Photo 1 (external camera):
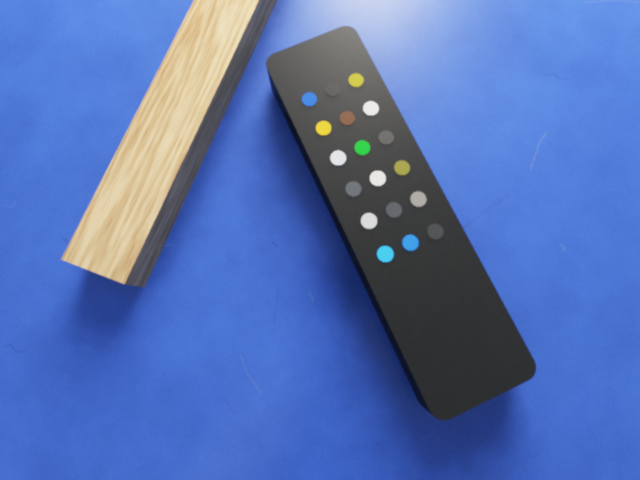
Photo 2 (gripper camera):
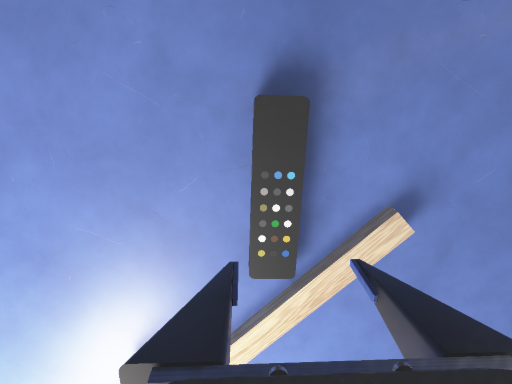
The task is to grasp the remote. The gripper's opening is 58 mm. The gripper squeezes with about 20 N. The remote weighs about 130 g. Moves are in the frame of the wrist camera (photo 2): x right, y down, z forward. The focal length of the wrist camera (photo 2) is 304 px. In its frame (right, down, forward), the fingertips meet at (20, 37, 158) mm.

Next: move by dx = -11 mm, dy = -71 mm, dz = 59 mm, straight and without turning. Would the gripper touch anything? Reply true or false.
false

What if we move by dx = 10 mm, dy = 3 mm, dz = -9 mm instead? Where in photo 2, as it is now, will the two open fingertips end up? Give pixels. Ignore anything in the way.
(257, 275) and (374, 272)

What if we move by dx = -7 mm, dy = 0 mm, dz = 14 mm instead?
(227, 258) and (329, 256)

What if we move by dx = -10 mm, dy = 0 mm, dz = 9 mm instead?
(221, 260) and (326, 258)

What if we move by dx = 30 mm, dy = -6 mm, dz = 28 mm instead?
(290, 244) and (384, 242)

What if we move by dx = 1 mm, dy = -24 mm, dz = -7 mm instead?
(239, 219) and (355, 217)

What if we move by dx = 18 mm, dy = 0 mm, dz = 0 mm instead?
(273, 264) and (383, 262)

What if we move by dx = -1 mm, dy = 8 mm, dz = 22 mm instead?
(239, 268) and (337, 266)

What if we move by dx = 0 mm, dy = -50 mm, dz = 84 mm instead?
(244, 175) and (317, 175)
